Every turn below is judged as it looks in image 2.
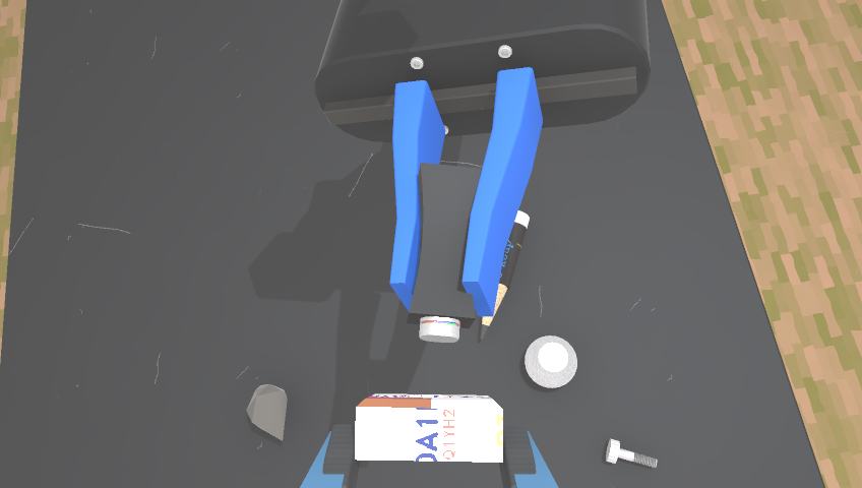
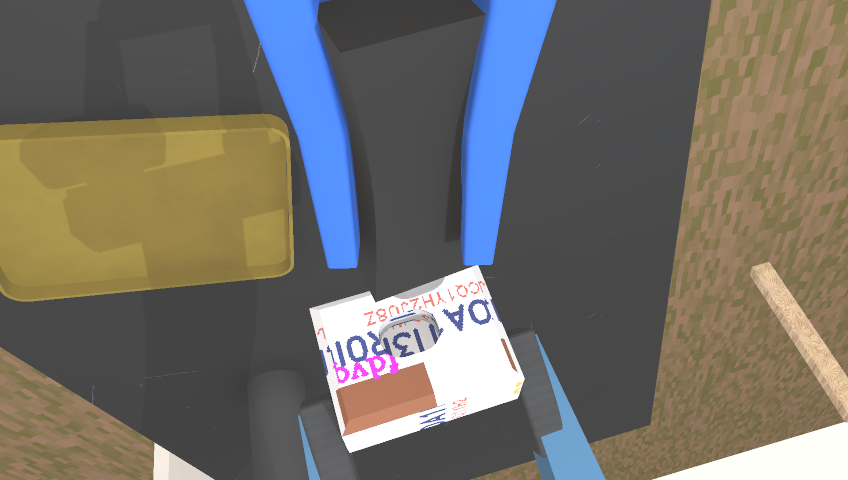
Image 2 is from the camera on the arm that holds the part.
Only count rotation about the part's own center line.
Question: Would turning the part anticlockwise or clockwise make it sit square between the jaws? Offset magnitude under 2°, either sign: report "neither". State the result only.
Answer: clockwise
